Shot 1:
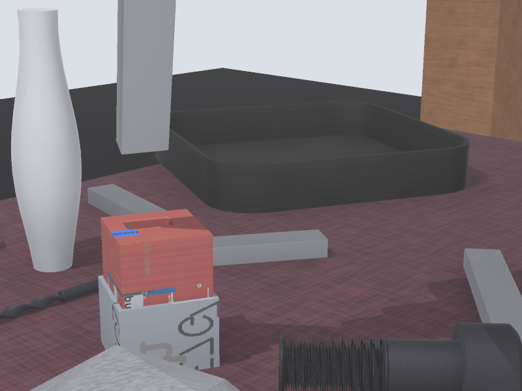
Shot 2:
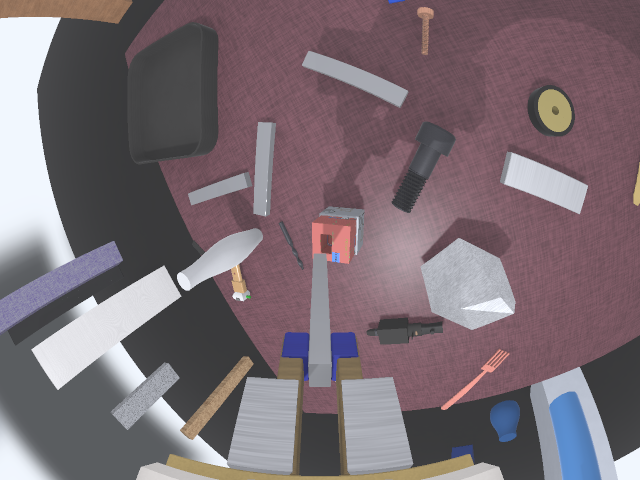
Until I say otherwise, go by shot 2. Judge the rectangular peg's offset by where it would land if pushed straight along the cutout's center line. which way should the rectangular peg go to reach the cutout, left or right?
left
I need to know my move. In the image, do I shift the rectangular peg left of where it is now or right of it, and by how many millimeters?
Left of it, 6 mm
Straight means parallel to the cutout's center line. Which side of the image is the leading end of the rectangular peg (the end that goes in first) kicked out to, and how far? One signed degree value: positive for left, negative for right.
20°
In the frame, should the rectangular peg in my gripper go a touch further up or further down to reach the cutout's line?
up
